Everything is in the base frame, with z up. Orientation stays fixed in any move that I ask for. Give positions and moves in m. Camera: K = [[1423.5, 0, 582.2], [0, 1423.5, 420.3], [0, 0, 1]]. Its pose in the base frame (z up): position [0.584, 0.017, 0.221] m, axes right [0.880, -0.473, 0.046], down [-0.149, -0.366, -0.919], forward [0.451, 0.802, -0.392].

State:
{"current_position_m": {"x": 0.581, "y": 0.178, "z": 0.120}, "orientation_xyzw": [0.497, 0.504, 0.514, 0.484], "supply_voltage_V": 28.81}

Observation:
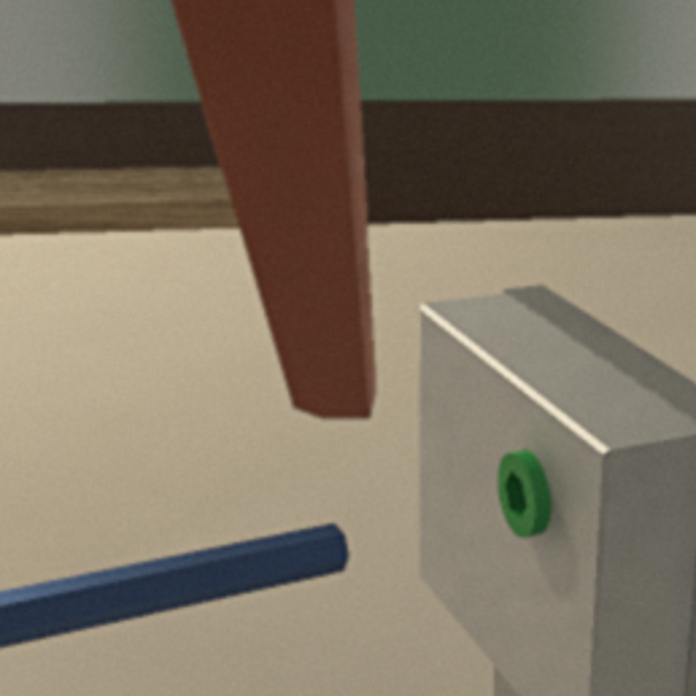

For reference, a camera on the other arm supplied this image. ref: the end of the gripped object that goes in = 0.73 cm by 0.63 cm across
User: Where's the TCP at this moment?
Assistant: {"x": 0.581, "y": 0.178, "z": 0.120}

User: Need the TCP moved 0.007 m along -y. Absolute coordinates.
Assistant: {"x": 0.581, "y": 0.171, "z": 0.120}
